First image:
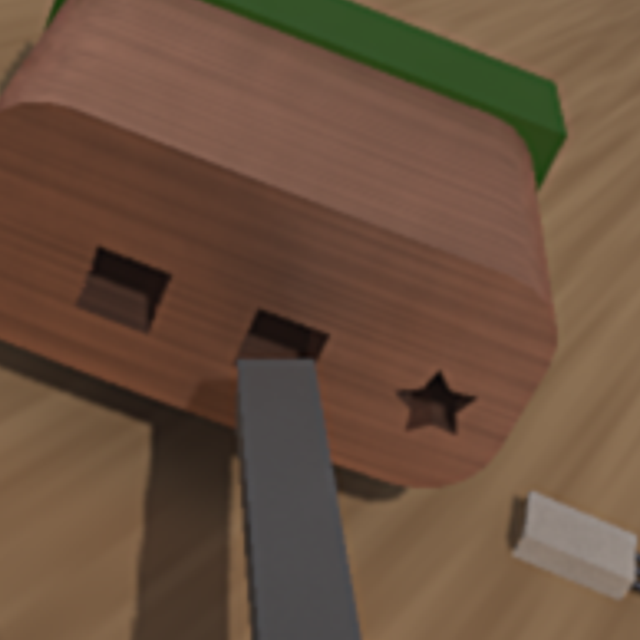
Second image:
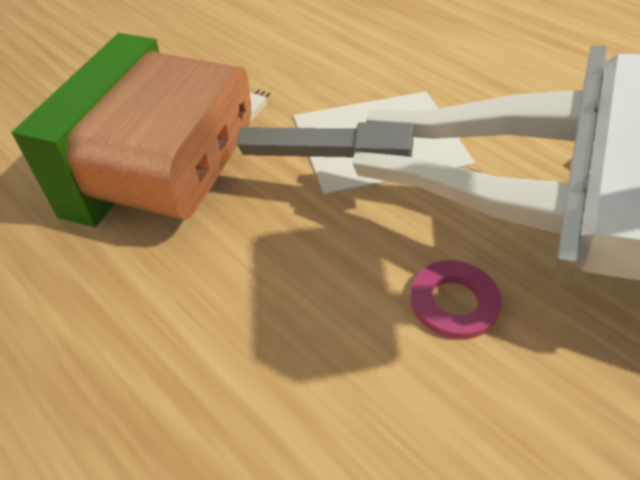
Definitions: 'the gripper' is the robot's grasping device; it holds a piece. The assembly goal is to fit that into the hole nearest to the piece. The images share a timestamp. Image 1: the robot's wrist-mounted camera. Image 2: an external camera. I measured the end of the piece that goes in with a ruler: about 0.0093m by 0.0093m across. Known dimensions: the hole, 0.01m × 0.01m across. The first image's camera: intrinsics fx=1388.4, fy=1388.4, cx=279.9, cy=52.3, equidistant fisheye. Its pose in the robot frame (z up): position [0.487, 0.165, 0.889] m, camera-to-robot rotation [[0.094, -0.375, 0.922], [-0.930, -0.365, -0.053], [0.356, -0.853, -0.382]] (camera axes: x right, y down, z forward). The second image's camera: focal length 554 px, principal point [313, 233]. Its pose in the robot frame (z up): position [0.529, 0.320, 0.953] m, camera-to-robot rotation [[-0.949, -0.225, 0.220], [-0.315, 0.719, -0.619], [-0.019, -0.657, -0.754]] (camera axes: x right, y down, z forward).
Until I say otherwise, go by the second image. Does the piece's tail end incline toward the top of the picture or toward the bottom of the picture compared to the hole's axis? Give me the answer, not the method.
Up
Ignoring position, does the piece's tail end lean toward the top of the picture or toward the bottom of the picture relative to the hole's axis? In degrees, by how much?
10° up
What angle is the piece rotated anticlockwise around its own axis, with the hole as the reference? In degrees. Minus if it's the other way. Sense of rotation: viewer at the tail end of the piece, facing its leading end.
19
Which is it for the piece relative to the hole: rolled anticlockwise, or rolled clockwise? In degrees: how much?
19° anticlockwise
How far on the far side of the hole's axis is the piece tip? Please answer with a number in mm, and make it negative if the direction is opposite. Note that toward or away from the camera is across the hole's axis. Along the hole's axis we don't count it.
-0.1
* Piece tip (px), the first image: [274, 390]
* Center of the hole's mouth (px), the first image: [280, 350]
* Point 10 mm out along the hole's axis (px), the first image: [273, 395]
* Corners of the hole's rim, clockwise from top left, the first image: [258, 307], [330, 334], [302, 391], [231, 365]
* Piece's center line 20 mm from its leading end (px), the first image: [285, 483]
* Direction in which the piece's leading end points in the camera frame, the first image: [-0.06, -0.31, 0.95]
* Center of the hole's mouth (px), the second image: [223, 137]
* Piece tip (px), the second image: [241, 141]
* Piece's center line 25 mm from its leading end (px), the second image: [293, 142]
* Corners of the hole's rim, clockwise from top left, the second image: [226, 122], [229, 139], [220, 152], [217, 135]
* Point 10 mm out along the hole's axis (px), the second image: [243, 141]
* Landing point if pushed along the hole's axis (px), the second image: [223, 137]
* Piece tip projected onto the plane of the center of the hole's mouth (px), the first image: [281, 349]
